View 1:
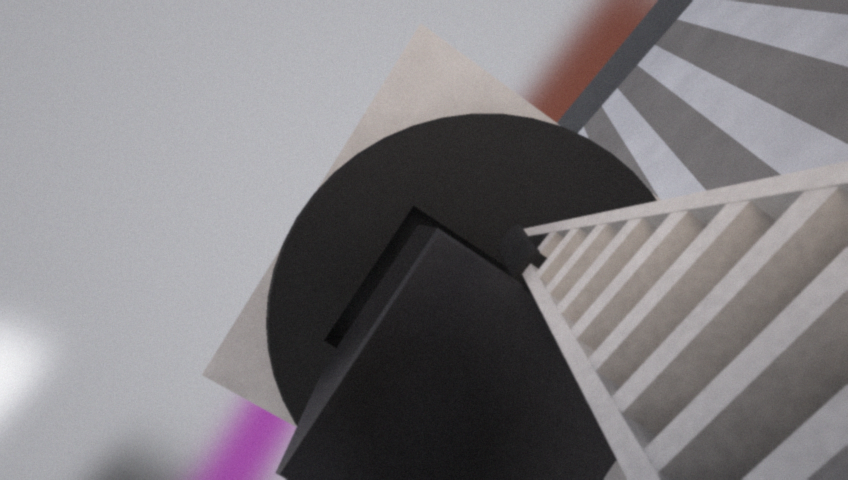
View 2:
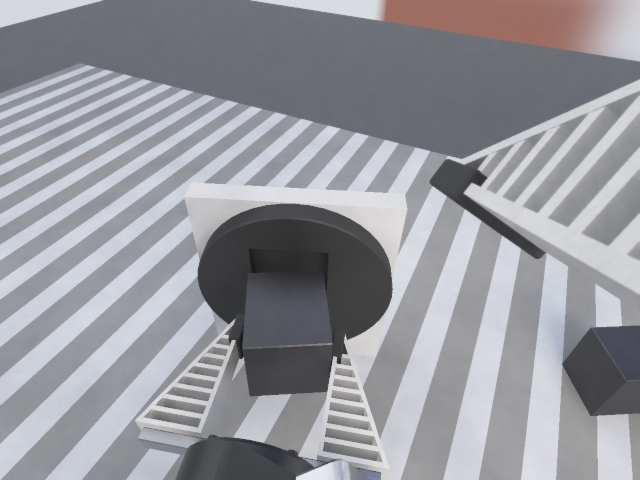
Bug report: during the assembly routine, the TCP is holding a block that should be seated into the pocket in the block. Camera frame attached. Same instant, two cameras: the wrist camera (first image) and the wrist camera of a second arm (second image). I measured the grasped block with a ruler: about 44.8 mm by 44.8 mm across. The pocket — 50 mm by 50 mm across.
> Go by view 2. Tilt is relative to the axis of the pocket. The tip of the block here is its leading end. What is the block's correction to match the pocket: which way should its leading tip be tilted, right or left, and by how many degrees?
Right, 7 degrees
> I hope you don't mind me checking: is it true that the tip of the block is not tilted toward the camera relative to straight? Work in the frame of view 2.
Yes
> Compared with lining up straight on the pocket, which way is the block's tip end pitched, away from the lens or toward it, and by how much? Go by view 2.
Away from the lens, 4°
